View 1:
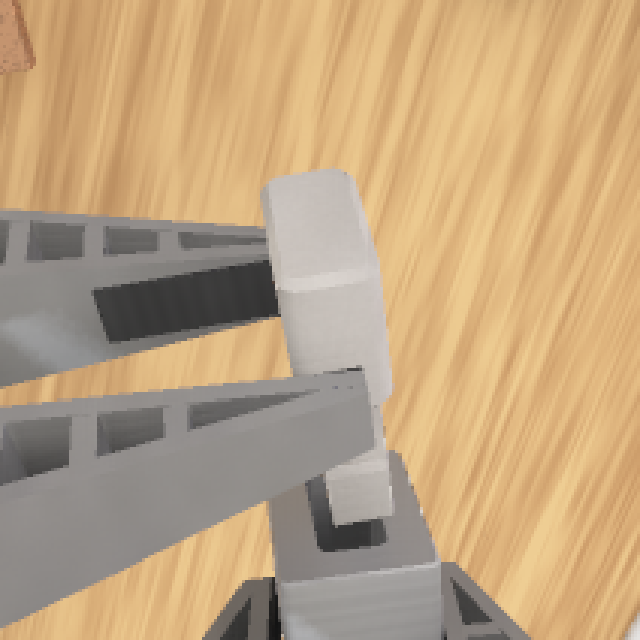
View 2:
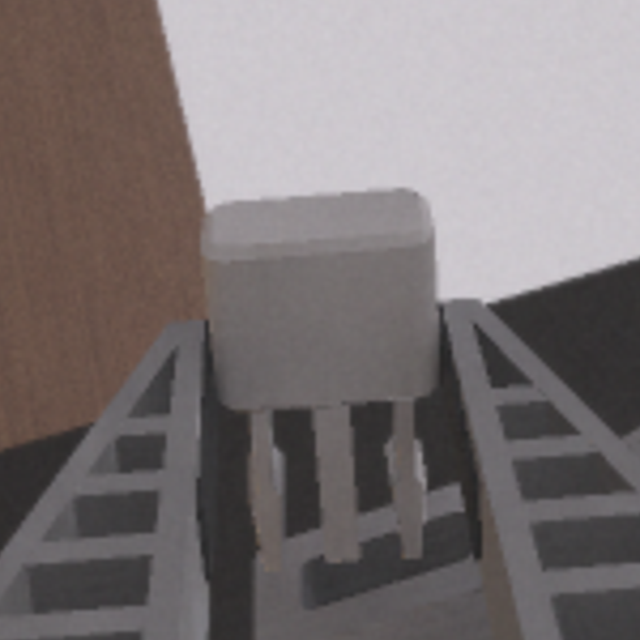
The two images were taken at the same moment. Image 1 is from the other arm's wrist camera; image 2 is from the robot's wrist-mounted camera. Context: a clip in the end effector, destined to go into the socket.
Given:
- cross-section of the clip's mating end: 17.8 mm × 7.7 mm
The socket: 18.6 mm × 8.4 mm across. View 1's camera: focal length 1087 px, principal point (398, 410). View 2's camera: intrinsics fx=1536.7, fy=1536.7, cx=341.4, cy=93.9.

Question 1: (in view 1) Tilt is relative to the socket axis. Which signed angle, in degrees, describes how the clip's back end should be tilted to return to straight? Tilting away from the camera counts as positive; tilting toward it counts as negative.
+16°
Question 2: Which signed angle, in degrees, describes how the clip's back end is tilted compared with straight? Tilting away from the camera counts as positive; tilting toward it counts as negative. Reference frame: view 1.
-16°
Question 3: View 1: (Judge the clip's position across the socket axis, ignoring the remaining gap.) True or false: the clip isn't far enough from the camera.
False
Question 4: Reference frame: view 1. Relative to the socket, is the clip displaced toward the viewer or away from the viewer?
Away from the viewer
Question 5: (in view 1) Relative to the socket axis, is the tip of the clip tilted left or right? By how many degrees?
3° right
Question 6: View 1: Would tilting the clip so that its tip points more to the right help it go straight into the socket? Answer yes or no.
no
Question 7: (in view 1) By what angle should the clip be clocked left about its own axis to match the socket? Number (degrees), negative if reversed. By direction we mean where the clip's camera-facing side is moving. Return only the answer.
-1
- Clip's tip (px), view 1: (354, 475)
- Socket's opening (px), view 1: (344, 509)
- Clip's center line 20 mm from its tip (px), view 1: (336, 354)
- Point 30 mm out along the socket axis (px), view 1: (327, 282)
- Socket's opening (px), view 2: (384, 559)
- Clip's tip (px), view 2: (341, 540)
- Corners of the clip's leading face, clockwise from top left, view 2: (264, 522), (414, 509), (421, 558), (265, 571)
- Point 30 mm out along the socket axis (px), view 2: (284, 315)
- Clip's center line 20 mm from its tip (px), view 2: (328, 379)
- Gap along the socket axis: 2.6 mm
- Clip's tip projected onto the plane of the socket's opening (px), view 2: (349, 559)
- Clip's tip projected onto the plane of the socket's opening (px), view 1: (355, 492)
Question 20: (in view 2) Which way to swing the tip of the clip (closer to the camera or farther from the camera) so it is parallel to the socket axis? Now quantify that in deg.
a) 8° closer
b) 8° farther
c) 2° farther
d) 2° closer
a
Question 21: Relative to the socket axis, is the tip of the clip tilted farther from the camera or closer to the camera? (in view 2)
Farther
